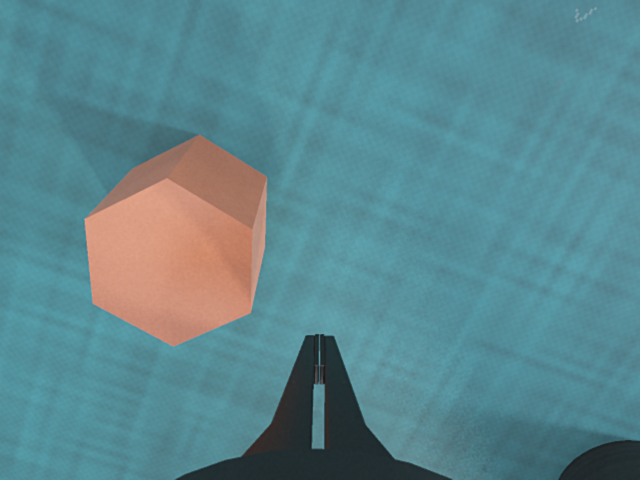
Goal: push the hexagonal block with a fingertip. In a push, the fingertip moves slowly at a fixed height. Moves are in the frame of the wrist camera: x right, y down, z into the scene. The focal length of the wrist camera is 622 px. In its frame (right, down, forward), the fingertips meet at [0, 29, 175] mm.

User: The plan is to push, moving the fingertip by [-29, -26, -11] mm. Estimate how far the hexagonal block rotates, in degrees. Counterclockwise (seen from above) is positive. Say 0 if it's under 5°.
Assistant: 13
